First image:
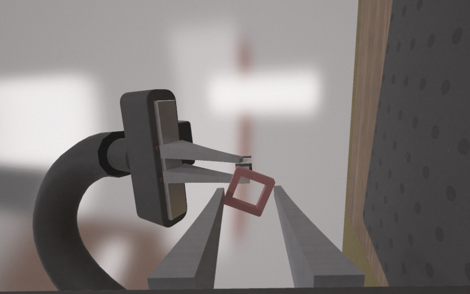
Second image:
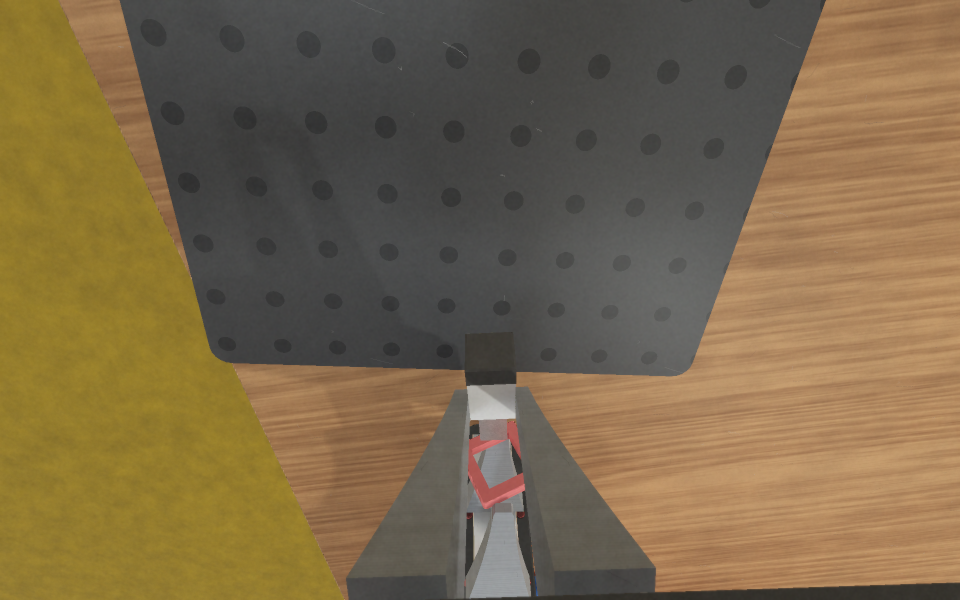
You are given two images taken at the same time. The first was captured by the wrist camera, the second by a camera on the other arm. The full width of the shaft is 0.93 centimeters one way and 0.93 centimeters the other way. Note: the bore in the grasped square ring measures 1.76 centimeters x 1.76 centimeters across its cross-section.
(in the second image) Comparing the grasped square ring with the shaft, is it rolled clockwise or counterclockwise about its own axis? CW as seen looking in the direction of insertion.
clockwise
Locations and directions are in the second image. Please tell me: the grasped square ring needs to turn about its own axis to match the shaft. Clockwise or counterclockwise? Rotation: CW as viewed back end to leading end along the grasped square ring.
counterclockwise
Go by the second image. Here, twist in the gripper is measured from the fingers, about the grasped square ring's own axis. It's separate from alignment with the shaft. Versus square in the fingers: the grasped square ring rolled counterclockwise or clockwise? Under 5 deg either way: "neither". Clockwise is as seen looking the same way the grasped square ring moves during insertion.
clockwise
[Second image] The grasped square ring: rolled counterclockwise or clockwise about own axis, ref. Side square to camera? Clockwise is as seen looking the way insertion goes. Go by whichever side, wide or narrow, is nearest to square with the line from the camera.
clockwise
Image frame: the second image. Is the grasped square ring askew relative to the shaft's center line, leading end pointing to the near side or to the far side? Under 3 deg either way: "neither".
neither
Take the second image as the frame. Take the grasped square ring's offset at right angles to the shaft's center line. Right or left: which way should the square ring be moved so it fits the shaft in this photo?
left
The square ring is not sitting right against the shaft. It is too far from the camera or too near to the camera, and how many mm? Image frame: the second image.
Too far from the camera, by 3.3 mm.
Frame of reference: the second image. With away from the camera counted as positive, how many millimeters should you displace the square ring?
-3.3 mm
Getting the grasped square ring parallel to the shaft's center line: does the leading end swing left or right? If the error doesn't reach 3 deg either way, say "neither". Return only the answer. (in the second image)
neither
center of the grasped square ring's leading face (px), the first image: (248, 189)
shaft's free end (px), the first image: (243, 178)
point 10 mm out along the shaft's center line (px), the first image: (243, 182)
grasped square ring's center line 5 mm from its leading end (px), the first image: (248, 192)
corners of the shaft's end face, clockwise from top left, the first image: (237, 172), (249, 172), (250, 183), (238, 183)
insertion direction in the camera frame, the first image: [0.05, -0.20, 0.98]
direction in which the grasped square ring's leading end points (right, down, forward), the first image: [0.02, -0.20, 0.98]
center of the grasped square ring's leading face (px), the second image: (499, 459)
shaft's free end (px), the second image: (493, 428)
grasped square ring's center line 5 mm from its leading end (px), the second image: (499, 465)
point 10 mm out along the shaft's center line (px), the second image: (493, 443)
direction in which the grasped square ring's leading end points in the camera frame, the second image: [-0.05, -0.72, -0.70]
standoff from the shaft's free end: 28.3 mm
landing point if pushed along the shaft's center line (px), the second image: (498, 419)
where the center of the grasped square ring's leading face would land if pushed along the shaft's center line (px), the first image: (247, 175)
